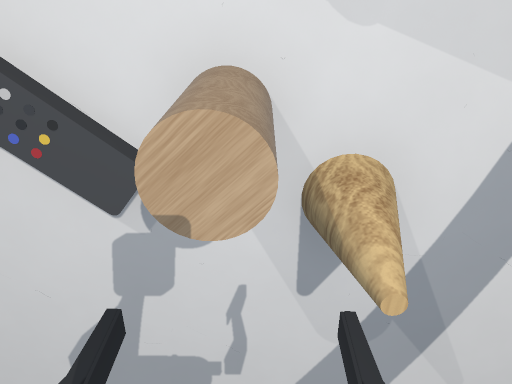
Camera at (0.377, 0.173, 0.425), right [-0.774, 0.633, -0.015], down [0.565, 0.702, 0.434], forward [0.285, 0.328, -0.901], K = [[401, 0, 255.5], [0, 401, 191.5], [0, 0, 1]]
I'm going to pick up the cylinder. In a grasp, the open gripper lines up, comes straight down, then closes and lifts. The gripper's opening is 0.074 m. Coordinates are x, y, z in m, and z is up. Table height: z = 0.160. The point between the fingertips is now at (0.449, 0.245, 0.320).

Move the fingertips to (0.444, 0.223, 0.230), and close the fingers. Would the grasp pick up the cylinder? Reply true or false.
true
